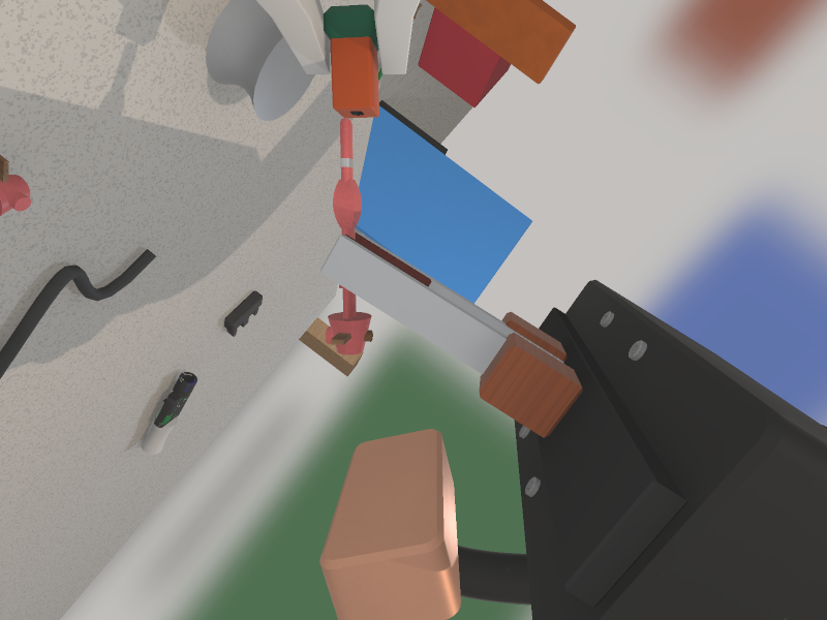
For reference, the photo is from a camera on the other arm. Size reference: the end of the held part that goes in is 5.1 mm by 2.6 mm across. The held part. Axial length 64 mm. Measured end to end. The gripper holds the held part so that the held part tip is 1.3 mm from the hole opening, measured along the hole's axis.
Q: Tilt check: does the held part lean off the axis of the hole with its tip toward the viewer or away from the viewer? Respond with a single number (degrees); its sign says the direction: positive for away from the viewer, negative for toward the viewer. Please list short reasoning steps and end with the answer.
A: Tip at [346, 119]
50 mm back along its center line: [349, 303]
If it were straight, that would be at [352, 304]
The difference has a component of 1.0 px away from the viewer
At about 0.54 px/mm, that's 1.0 / 0.54 = 1.9 mm
Its tail end leans asin(1.9 / 50) = 2° that way, so its tip points toward the viewer
Final answer: -2
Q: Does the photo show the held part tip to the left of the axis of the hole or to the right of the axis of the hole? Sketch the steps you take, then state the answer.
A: Tip at [346, 119], hole at [357, 113]
Gap along the axis ≈ 1.3 mm
Pushed straight in, it lands at [345, 114]
Its miss has a component of 11.2 px to the left
Scale that way ≈ 3.79 px/mm
Offset = 11.2 / 3.79 = 3.0 mm
Final answer: left
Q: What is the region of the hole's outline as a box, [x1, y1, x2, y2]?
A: [349, 110, 364, 115]
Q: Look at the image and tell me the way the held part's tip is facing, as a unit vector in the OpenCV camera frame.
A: [0.01, -0.98, -0.20]
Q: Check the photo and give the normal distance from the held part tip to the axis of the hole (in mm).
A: 3.4 mm
